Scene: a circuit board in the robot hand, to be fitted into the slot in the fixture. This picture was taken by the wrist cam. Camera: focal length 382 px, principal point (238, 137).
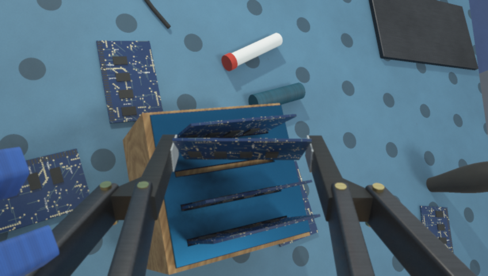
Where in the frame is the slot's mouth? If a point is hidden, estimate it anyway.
(228, 166)
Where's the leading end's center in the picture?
(241, 158)
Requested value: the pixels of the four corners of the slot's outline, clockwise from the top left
(175, 171), (272, 157), (273, 161), (176, 176)
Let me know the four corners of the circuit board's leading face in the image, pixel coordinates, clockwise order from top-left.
(186, 156), (296, 157), (296, 160), (186, 159)
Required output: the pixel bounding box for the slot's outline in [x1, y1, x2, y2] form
[175, 157, 273, 176]
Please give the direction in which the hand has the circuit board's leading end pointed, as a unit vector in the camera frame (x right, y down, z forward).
[0.01, 0.27, 0.96]
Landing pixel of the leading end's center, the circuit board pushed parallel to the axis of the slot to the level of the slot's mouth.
(228, 164)
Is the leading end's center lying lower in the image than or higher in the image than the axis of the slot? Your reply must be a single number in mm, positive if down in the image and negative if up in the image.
-1
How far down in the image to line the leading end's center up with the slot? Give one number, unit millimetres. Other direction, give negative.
1
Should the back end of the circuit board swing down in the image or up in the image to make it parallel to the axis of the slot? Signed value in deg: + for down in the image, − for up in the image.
11
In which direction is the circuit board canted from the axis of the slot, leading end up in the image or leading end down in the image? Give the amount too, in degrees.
Down, 11°
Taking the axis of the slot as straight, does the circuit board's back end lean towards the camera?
Yes
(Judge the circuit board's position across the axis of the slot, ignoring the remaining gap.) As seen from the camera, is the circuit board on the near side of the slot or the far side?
far
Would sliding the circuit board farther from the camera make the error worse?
Yes
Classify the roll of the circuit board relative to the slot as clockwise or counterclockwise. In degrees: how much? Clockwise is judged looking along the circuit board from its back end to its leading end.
Clockwise, 13°
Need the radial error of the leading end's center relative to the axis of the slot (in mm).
1 mm
